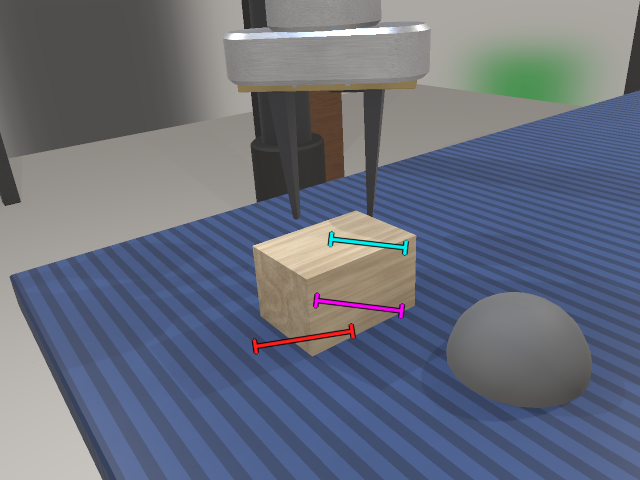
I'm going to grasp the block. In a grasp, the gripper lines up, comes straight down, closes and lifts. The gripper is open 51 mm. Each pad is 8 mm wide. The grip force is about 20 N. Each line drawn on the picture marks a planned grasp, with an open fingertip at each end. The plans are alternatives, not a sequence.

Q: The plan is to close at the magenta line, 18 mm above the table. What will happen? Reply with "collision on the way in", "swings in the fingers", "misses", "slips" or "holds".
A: collision on the way in

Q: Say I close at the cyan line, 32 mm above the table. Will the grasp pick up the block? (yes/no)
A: no

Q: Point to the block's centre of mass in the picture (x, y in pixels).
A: (336, 276)
